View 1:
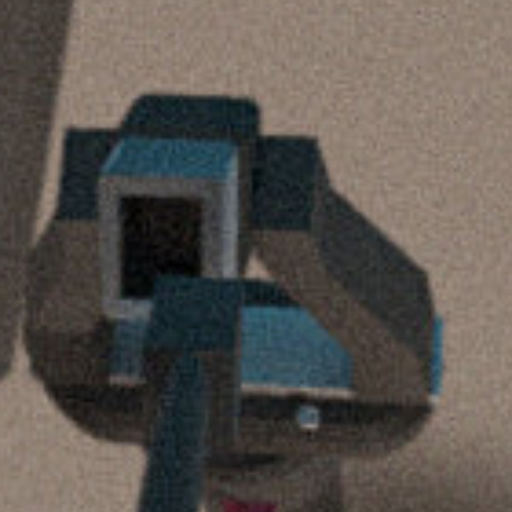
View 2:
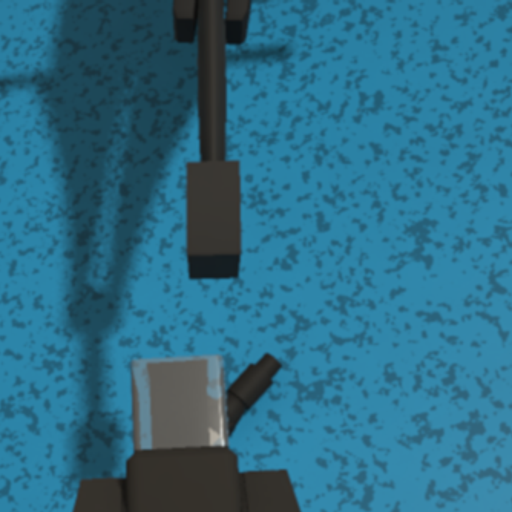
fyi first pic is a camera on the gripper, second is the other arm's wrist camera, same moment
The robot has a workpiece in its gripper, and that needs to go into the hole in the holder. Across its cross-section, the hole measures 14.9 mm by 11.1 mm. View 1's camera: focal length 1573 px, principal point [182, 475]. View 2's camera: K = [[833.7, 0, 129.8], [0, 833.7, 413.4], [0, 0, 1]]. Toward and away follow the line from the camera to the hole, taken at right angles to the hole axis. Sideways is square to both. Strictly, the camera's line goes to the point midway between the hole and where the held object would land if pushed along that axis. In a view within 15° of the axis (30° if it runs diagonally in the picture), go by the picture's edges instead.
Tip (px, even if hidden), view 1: [200, 326]
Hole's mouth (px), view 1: [160, 249]
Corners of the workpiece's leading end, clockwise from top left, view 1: [160, 276], [241, 279], [239, 376], [161, 372]
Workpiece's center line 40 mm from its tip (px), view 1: [171, 495]
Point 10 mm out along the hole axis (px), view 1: [149, 273]
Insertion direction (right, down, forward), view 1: [0.14, -0.46, 0.88]
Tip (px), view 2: [213, 267]
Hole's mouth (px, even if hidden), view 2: [178, 374]
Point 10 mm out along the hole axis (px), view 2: [176, 328]
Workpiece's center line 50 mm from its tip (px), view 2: [211, 50]
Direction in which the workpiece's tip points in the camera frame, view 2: [-0.01, 0.98, -0.19]
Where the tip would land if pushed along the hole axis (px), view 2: [220, 367]
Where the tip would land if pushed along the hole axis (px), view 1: [220, 268]
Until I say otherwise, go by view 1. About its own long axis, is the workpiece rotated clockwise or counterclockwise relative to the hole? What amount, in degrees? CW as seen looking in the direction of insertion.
0 deg
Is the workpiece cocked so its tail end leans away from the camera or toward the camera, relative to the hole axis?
Away
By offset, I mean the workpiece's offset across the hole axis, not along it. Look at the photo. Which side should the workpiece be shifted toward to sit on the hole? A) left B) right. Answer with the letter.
A
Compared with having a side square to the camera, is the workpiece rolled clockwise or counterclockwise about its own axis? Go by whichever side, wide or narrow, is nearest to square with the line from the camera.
Counterclockwise
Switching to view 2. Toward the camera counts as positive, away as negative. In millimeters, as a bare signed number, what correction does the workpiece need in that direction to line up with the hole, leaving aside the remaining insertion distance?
-2.4
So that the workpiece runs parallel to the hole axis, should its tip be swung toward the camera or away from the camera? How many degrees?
Toward, 5 deg
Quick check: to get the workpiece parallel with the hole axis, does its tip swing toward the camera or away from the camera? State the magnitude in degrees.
Toward, 5 deg
